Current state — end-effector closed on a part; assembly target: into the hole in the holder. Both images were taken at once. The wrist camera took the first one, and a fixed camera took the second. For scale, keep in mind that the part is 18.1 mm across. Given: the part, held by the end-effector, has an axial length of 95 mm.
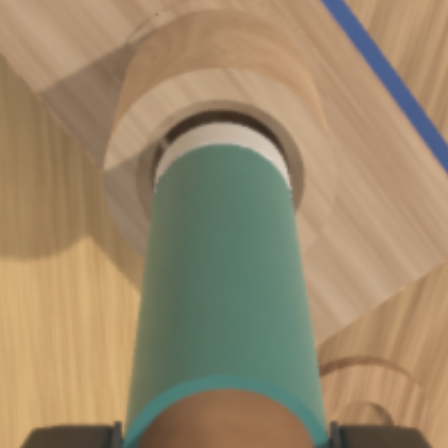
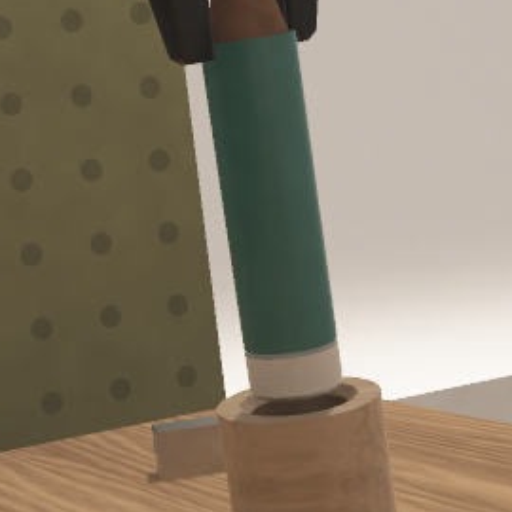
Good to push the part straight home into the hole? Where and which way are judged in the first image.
Yes. It's lined up and straight, so guide it straight in.

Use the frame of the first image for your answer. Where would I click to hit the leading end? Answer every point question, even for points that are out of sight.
[221, 184]

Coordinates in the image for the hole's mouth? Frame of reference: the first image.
[220, 180]

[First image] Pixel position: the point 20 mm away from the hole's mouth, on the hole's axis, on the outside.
[221, 237]

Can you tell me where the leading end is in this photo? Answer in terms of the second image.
[297, 389]

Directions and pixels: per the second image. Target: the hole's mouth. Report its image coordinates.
[298, 398]

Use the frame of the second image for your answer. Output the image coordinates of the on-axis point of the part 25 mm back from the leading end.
[279, 263]

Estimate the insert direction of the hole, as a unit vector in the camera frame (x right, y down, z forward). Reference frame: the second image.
[0.15, 0.97, 0.19]

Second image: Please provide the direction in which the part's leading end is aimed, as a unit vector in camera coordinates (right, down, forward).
[0.15, 0.97, 0.19]

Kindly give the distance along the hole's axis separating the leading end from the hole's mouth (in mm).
1.9

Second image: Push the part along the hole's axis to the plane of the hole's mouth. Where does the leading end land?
[298, 398]

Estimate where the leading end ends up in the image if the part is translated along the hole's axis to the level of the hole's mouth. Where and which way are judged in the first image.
[221, 179]
